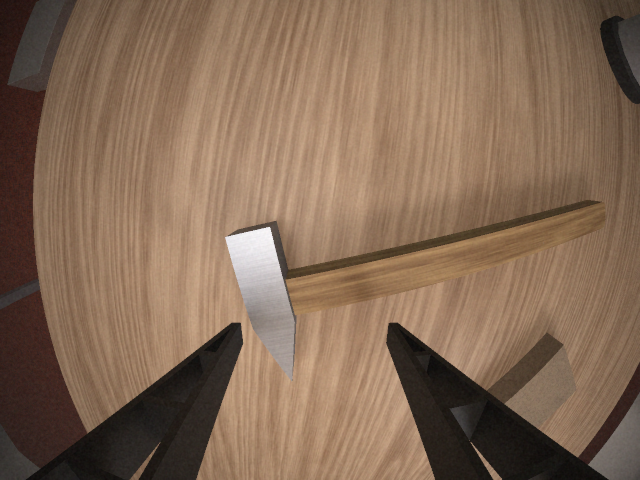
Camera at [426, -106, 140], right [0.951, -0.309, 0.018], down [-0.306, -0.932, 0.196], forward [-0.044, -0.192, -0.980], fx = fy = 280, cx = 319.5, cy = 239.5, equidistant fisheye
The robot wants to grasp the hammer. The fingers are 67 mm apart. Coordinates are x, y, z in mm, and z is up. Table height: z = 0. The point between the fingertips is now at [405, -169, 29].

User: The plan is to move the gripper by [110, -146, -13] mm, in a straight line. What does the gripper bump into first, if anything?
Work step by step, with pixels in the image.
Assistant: Path of the gripper's tip: [314, 335] to [503, 418]
Height above the table: 29 mm to 16 mm
After 122 mm, a finger hits the box at [508, 400].
Answer: The box

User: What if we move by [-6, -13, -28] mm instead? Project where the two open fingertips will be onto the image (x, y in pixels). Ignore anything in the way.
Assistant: [253, 330] and [370, 331]

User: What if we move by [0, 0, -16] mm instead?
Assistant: [249, 318] and [380, 318]
